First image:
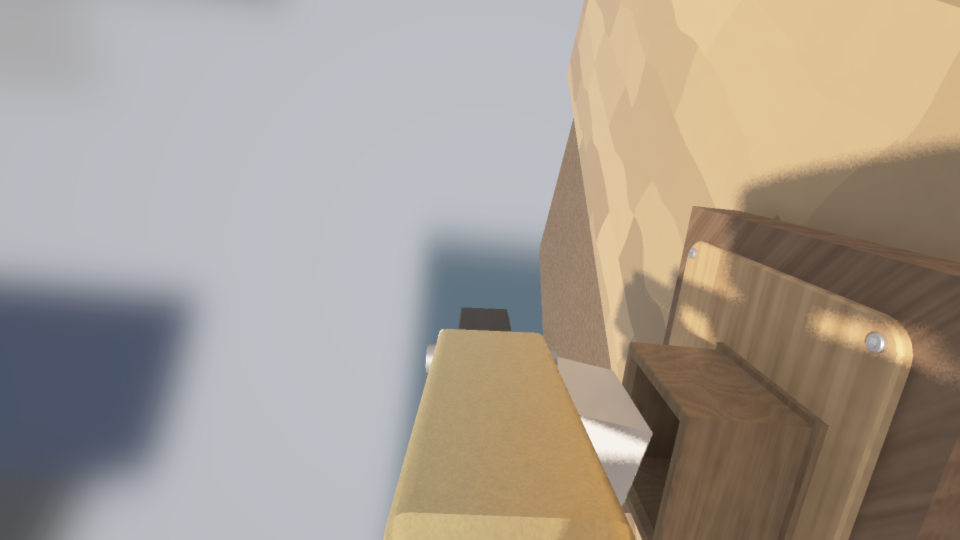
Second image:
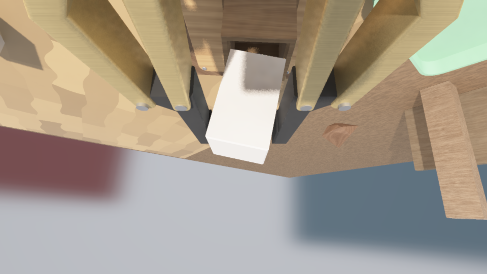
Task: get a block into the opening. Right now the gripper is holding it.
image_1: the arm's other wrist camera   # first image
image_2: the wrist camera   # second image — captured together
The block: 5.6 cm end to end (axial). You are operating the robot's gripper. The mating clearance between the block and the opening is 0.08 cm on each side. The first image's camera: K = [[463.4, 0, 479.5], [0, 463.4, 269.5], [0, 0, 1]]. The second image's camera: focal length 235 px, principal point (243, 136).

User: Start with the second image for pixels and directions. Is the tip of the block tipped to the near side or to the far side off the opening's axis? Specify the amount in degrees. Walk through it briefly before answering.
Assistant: If it were straight, the block would be seen about 56° from end-on
It's seen about 55° from end-on
Its rear end leans 56 - 55 = 1° to the near side, so its tip points to the far side
Answer: far side, 1°
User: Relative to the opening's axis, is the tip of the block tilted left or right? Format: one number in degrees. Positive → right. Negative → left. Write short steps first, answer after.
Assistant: Tip at (256, 69)
50 mm back along its center line: (239, 142)
If it were straight, that would be at (253, 144)
The difference has a component of 14.1 px left
At about 1.74 px/mm, that's 14.1 / 1.74 = 8.1 mm
Its rear end leans asin(8.1 / 50) = 9° that way, so its tip points right
Answer: 9
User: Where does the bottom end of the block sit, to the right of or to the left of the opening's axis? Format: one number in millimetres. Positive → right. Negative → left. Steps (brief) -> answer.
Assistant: Tip at (256, 69), opening at (256, 61)
Gap along the axis ≈ 9.1 mm
Pushed straight in, it lands at (257, 57)
Its miss has a component of 0.2 px right
Scale that way ≈ 1.51 px/mm
Offset = 0.2 / 1.51 = 0.1 mm
Answer: 0.1
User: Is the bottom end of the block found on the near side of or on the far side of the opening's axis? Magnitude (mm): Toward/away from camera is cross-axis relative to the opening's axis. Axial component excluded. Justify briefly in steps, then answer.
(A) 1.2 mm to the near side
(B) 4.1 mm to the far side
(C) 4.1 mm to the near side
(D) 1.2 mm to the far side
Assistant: The second image: tip at (256, 69), opening at (256, 61)
The first image: tip at (613, 447), opening at (639, 441)
Let g be the gap along the axis, d the offset away from the second image's camera, and s the offset to the right in the second image
s ≈ 0.2 mm
In the second image it looks 4.9 mm out along the axis: 0.81 g + 0.59 d = 4.9
In the first image it looks 2.3 mm across the axis (down is positive): -0.52 d + 0.85 s = 2.3
Solving: g = 9.0 mm, d = -4.1 mm
Answer: C
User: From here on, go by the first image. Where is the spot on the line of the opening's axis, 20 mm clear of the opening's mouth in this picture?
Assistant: (573, 435)
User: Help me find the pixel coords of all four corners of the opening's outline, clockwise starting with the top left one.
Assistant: (631, 362), (675, 423), (649, 535), (613, 454)
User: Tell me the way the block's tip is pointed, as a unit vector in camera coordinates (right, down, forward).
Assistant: [0.97, 0.25, 0.08]
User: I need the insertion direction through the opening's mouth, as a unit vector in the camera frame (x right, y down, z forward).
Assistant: [1.00, 0.09, 0.03]
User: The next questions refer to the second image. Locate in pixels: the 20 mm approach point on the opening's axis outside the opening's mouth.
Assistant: (255, 88)
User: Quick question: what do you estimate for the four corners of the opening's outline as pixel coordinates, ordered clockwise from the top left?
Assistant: (230, 43), (286, 45), (278, 77), (232, 75)
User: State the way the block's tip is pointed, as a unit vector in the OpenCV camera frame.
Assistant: [0.21, -0.92, 0.32]
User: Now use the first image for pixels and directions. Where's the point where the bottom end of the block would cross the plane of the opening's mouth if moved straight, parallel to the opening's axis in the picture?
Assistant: (644, 450)
